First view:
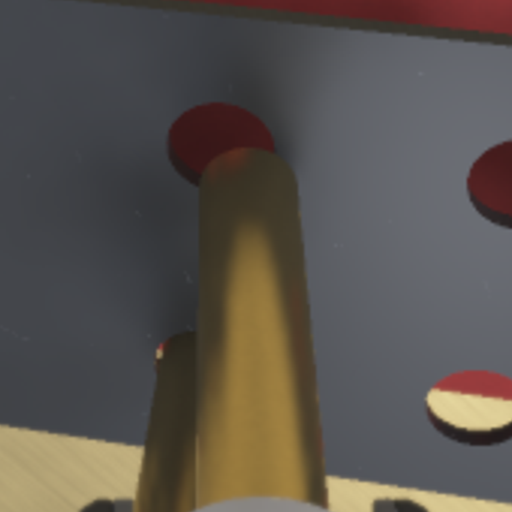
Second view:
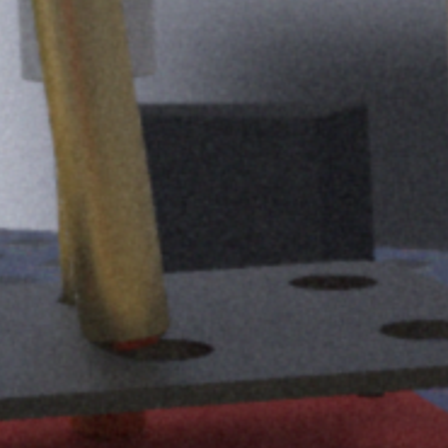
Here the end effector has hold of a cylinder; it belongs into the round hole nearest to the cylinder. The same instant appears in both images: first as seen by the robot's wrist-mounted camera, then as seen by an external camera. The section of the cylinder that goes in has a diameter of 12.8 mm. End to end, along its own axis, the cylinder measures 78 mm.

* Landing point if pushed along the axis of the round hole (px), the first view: [248, 177]
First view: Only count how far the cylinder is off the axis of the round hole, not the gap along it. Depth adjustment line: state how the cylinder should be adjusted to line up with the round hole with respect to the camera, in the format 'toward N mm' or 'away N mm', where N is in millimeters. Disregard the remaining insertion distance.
toward 3.9 mm
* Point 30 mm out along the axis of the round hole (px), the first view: [196, 304]
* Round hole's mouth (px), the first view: [220, 148]
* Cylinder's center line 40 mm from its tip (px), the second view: [86, 68]
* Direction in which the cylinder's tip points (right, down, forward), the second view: [0.16, 0.99, 0.04]
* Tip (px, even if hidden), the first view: [248, 180]
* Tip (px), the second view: [127, 341]
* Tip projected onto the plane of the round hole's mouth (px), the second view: [128, 345]
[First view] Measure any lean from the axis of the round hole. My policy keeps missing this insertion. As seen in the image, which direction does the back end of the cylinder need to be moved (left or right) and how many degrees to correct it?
Left, 5.5 degrees
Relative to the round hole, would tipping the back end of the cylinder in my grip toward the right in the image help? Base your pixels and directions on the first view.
No
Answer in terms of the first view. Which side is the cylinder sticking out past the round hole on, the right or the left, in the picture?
right
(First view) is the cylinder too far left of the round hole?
no
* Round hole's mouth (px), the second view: [162, 349]
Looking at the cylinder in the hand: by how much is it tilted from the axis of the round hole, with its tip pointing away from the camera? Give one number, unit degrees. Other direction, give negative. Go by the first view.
0.0
